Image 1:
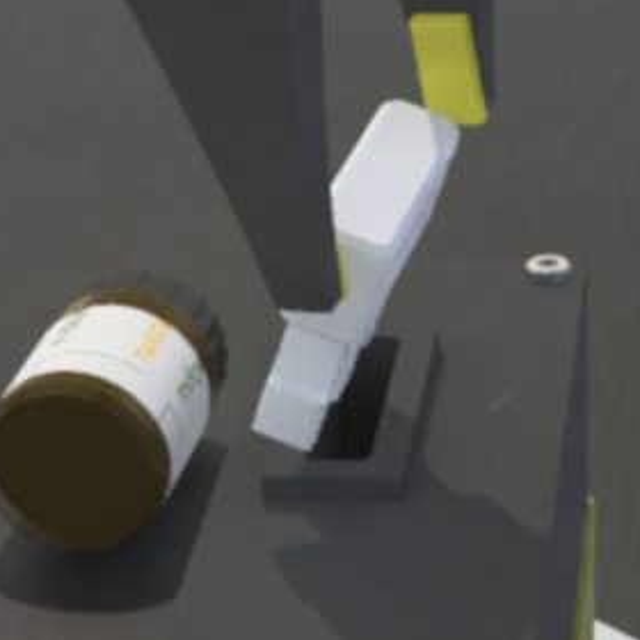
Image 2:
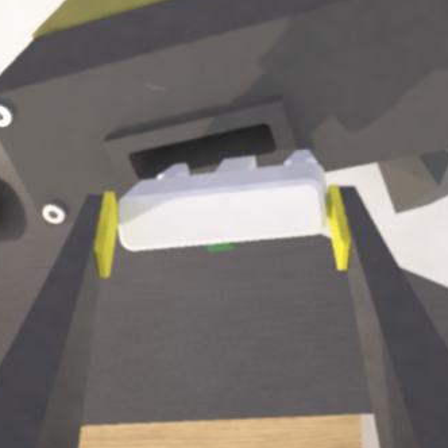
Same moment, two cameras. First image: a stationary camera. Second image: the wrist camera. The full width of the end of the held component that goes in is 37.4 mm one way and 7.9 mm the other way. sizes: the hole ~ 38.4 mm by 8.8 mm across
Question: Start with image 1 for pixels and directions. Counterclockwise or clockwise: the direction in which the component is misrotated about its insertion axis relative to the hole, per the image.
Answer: clockwise
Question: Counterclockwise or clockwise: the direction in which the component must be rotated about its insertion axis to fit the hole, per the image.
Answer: counterclockwise
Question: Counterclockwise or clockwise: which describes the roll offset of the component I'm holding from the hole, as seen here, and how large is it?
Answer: Clockwise, 7°.
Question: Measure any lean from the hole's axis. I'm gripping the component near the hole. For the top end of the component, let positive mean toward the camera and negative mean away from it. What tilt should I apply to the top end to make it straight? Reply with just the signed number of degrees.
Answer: -7
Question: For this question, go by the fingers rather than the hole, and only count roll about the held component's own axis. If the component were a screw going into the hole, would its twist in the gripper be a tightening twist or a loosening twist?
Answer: It would be a loosening twist of 7 degrees.
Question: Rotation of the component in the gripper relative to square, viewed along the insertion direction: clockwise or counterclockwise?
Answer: Counterclockwise
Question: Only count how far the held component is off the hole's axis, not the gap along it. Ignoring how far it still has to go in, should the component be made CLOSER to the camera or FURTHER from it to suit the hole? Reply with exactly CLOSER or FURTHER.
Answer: FURTHER
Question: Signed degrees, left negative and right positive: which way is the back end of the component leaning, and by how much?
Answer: +19°
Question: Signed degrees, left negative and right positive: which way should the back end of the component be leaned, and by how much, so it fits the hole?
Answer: -19°
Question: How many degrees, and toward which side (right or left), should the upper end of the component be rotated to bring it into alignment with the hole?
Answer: 19° to the left
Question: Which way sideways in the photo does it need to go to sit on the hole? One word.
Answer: right
